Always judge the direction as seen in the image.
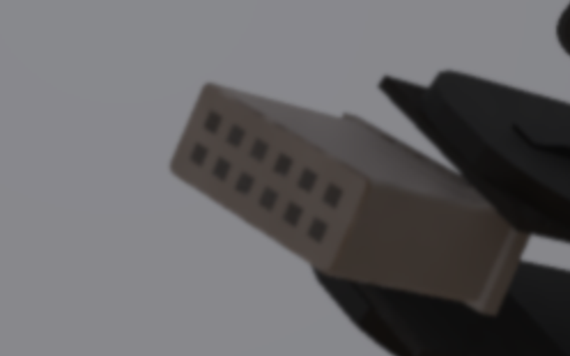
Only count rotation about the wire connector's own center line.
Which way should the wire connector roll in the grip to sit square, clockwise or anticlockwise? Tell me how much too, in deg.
clockwise, 14.2 deg
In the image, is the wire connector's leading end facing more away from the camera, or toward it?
toward
